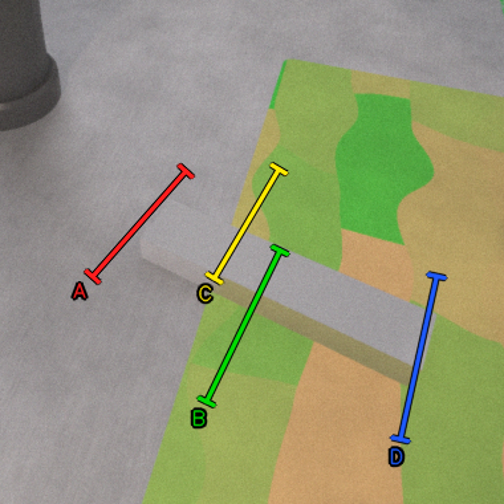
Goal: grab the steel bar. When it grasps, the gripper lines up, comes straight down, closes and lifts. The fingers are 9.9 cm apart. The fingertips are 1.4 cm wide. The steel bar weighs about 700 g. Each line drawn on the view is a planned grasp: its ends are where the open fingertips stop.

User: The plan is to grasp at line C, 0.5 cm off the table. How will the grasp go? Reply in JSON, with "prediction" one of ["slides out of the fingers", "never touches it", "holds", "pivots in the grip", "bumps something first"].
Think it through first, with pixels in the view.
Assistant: Open fingertips: (214, 278) and (278, 169)
Way in: a finger hits the steel bar at (228, 270).
Answer: {"prediction": "bumps something first"}
